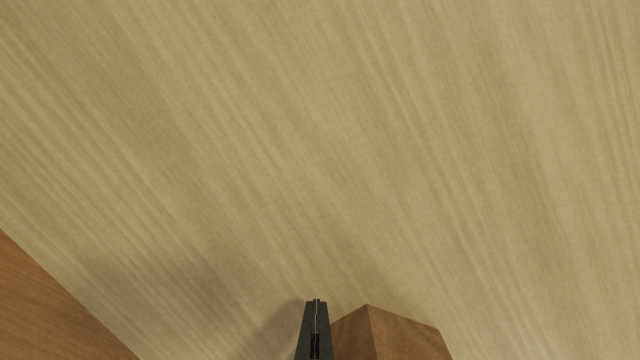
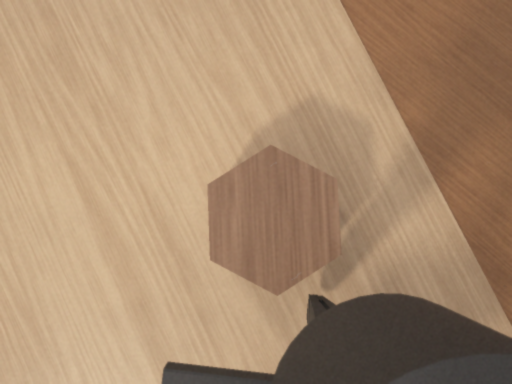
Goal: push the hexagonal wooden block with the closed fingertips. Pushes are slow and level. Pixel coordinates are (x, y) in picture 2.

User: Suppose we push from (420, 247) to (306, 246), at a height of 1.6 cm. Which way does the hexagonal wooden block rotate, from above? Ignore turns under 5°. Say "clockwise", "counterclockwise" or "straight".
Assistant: clockwise
